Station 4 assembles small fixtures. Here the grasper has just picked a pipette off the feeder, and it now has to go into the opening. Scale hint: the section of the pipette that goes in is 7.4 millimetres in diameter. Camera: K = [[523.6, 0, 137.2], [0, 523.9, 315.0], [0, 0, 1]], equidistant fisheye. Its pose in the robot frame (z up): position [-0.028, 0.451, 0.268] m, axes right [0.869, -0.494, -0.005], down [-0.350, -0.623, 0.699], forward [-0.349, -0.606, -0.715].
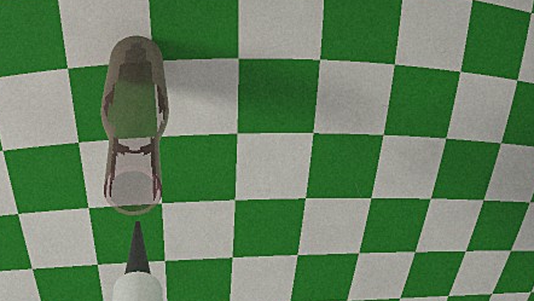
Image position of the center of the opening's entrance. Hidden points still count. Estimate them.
(132, 191)
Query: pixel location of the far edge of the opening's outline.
(132, 211)
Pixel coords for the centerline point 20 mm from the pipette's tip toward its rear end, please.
(137, 263)
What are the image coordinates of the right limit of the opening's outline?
(156, 192)
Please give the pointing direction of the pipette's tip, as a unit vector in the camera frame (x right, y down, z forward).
[0.00, -0.65, 0.76]
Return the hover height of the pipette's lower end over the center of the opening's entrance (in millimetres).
10.6
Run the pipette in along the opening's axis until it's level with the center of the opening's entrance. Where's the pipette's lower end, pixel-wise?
(137, 203)
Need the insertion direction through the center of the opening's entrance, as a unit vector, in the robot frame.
[0.00, 0.00, -1.00]
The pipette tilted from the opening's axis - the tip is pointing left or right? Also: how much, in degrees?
0°
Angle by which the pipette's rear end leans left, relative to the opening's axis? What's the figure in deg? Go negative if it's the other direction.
0
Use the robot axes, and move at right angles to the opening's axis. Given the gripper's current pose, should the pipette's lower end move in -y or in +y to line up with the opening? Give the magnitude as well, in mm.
4.2 mm +y
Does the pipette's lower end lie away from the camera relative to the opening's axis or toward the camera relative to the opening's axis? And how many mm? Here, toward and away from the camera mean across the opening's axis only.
4.0 mm away
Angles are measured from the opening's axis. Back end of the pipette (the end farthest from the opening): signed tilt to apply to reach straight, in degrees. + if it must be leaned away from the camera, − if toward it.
4°
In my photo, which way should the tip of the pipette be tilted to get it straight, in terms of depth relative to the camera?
Toward the camera
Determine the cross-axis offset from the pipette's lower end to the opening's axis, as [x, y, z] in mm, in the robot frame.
[0.8, 4.2, 0.0]
